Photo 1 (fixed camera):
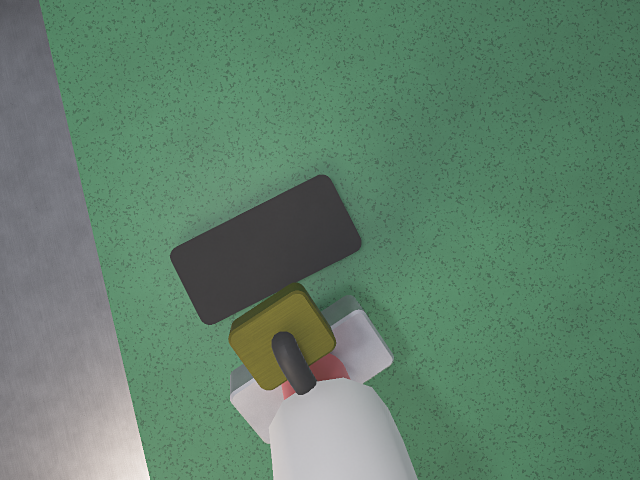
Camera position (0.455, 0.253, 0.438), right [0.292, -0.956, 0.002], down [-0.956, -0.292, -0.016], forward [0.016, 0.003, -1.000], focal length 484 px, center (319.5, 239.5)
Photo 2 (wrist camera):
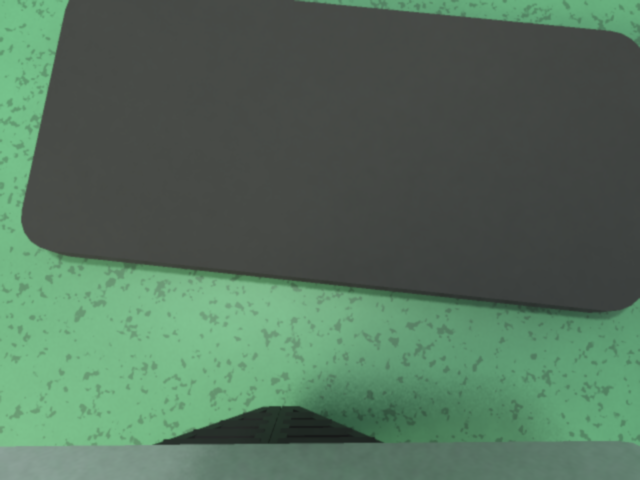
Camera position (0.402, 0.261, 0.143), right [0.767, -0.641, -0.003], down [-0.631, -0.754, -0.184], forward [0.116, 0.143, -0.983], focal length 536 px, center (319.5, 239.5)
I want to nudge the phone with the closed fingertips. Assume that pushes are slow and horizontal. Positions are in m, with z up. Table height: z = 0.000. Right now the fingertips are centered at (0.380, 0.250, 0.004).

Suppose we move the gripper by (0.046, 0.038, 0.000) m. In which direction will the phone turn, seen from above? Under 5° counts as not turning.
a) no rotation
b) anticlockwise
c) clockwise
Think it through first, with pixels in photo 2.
The push goes from (282, 433) to (325, 203).
In photo 2, it goes mostly up.
The center of mass is at (340, 143).
The push's line passes through the center of mass.
Pushing up, through the center of mass, slides it with almost no turn.
Answer: a
